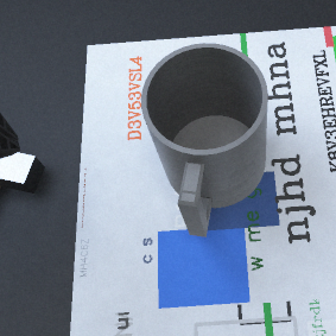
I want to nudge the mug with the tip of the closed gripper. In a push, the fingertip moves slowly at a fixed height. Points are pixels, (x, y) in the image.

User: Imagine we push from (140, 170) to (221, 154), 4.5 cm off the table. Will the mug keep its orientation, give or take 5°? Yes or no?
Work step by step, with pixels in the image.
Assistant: In the image, it goes mostly right.
The center of mass is at (209, 143).
The push's line passes below the center of mass.
Pushing right, below the center of mass, turns it counterclockwise.
Answer: No
